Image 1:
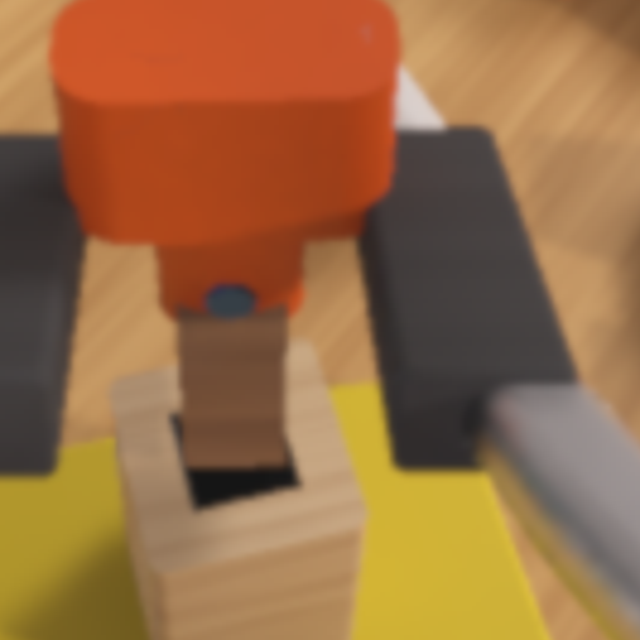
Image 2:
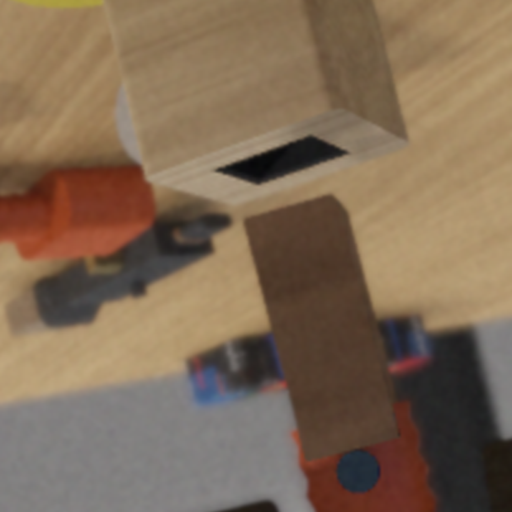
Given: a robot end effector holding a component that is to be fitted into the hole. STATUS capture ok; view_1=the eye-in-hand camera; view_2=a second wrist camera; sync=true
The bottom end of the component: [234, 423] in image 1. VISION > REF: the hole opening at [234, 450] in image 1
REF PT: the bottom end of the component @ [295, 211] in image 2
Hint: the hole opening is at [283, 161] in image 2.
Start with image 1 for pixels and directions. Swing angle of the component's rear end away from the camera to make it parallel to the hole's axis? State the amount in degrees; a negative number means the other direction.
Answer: -2.4

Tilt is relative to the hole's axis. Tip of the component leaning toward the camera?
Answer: Yes
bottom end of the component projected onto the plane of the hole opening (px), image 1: [234, 450]
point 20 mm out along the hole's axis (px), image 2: [336, 376]
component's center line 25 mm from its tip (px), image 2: [366, 481]
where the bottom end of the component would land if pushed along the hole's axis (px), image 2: [283, 161]

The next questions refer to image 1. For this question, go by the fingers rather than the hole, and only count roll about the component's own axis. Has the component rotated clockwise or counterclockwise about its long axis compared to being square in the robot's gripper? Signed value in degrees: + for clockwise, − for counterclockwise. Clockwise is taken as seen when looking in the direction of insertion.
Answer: 0.0
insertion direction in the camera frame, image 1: [0.02, 0.64, 0.77]
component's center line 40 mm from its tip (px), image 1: [226, 117]

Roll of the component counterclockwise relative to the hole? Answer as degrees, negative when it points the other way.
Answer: -13.4

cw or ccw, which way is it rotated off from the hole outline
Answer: cw
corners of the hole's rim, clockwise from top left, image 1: [172, 416], [270, 394], [297, 484], [196, 508]
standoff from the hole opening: 4.7 mm
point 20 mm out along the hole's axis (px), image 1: [233, 329]
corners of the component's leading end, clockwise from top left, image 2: [244, 217], [332, 192], [344, 206], [262, 229]

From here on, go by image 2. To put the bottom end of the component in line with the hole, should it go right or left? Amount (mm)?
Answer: 0.0 mm
